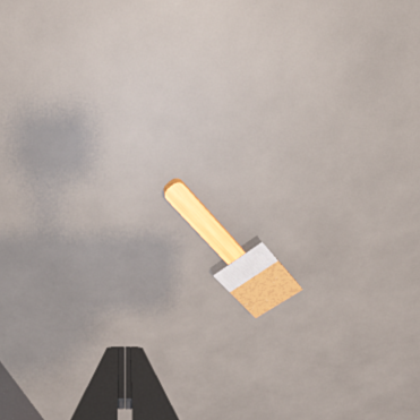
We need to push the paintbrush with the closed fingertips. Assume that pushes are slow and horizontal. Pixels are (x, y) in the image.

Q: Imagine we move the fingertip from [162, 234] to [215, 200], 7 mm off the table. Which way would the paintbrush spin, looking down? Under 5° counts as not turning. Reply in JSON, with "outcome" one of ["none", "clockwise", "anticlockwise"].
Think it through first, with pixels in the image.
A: In the image, it goes mostly right.
The center of mass is at [238, 259].
The push's line passes above the center of mass.
Pushing right, above the center of mass, turns it clockwise.
Answer: {"outcome": "clockwise"}
